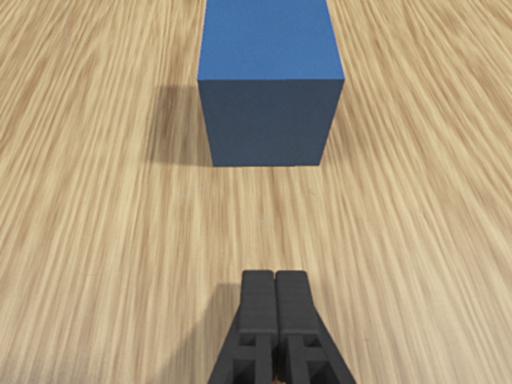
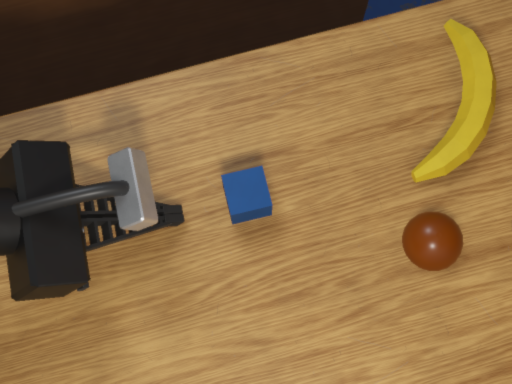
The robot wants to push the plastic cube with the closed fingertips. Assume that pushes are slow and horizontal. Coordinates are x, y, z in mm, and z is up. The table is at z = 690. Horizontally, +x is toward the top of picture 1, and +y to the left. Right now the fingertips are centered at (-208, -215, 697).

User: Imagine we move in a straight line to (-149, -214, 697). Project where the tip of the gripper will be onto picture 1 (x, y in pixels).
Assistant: (266, 139)

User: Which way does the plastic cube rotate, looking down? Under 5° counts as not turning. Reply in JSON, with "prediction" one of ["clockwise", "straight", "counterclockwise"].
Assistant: {"prediction": "straight"}
